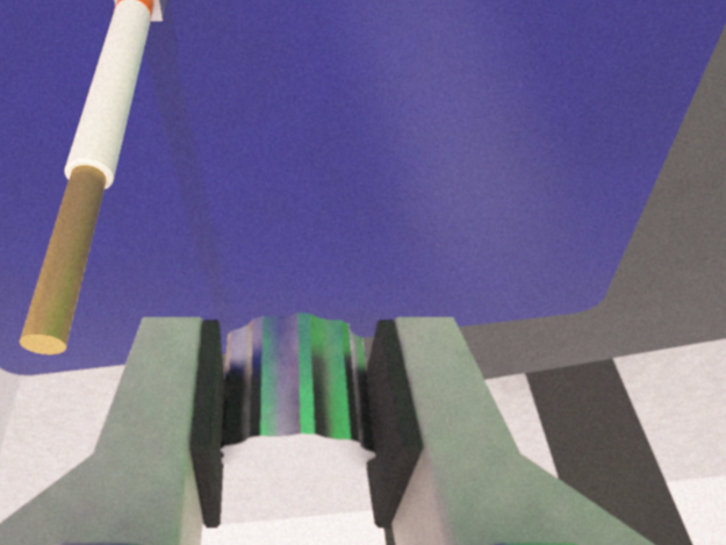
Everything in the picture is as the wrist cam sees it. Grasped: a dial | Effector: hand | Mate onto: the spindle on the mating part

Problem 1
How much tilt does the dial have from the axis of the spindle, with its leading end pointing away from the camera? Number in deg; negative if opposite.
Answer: -1

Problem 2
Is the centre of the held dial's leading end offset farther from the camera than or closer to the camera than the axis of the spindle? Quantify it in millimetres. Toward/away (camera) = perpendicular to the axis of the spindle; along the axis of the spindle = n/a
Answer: closer, 36 mm

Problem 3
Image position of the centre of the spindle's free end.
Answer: (43, 344)

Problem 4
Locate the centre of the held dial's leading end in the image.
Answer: (293, 346)

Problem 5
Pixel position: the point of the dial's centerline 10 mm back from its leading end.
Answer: (295, 428)

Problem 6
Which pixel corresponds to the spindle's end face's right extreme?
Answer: (65, 346)

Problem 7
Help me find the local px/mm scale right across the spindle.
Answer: 5.9

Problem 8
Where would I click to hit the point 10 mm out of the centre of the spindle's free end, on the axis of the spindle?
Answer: (27, 400)

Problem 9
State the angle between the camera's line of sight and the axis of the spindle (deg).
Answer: 66 degrees

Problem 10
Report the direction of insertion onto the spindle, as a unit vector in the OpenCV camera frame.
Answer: [0.00, -0.78, 0.63]

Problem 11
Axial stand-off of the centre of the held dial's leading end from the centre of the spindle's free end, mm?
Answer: 13 mm

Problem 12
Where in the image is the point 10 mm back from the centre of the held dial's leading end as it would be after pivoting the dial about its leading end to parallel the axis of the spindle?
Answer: (297, 427)

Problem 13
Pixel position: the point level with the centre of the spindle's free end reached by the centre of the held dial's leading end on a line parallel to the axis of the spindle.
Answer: (290, 259)
